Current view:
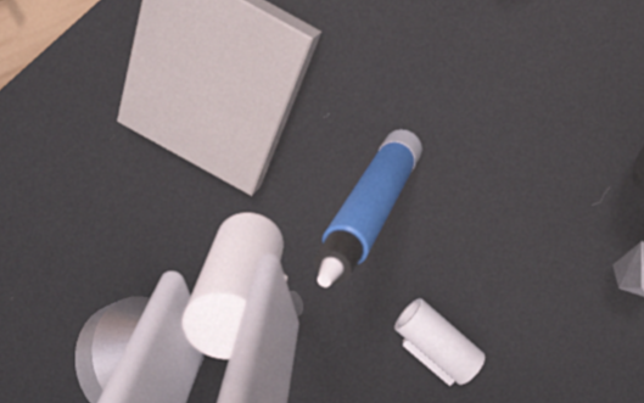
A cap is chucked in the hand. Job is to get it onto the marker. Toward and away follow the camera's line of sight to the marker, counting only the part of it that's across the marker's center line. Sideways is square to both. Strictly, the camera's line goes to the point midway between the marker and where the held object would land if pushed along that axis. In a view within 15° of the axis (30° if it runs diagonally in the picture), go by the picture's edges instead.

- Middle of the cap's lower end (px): (250, 241)
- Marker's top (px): (324, 281)
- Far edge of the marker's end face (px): (321, 285)
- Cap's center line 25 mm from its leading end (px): (228, 310)
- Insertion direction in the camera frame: [0.28, -0.51, 0.81]
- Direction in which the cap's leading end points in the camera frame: [0.00, -0.48, 0.88]
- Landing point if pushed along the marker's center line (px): (256, 233)
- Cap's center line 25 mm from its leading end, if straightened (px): (191, 314)
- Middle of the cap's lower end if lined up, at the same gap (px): (318, 289)
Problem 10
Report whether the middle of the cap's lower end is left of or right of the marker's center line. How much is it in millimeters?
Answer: Left, 17.7 mm
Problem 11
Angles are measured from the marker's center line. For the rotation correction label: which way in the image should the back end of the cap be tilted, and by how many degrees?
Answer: Left, 12.0°
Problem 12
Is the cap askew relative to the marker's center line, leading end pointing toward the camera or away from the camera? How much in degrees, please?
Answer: Away, 12.1°
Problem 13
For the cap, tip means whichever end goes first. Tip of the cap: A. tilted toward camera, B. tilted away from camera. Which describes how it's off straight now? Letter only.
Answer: B
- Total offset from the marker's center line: 17.7 mm
